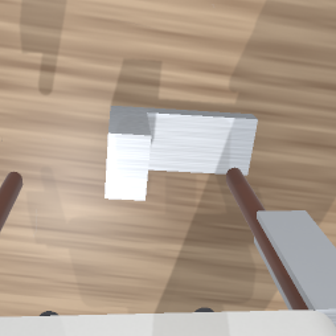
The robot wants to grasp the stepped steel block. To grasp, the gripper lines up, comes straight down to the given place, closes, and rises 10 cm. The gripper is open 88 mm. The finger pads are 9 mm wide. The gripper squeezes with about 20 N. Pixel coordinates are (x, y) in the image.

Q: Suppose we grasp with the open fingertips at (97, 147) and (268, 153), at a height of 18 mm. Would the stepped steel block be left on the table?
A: No.
